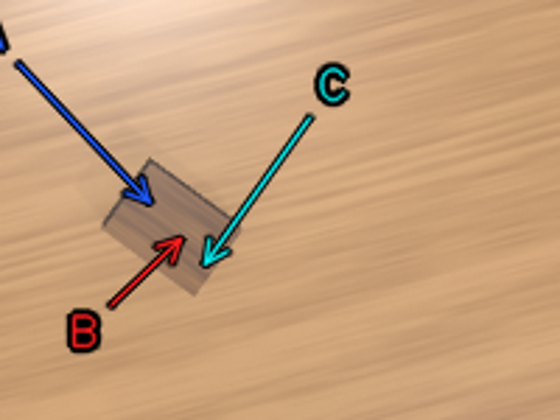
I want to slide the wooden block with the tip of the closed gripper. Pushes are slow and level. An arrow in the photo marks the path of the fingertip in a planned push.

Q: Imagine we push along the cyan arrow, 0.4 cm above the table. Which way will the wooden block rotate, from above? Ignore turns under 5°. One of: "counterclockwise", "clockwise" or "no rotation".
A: clockwise
